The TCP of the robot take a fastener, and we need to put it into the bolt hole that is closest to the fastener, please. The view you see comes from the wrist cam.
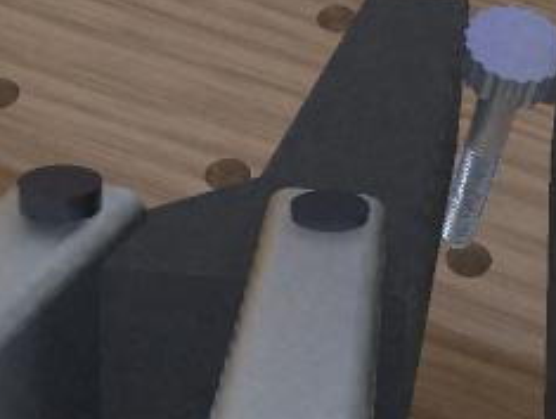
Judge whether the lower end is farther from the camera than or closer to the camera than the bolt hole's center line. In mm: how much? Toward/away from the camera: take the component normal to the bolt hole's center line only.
2 mm closer
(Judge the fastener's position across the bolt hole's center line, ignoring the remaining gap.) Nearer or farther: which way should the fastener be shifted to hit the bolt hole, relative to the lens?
Farther
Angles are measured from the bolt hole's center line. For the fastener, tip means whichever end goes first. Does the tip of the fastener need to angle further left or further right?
Further right
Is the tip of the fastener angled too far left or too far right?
Too far left
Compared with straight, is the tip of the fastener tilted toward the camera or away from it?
The tip is tilted 1.5° away from the camera.
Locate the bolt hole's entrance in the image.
[468, 259]
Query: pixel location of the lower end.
[456, 233]
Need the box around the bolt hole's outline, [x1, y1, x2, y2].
[445, 241, 491, 277]
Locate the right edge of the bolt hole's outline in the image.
[491, 262]
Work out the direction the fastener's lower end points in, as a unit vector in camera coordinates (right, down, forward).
[-0.26, 0.66, 0.70]
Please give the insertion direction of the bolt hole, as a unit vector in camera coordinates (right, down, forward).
[-0.15, 0.70, 0.70]
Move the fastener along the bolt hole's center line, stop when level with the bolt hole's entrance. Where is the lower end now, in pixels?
[451, 272]
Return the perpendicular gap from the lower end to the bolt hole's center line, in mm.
3
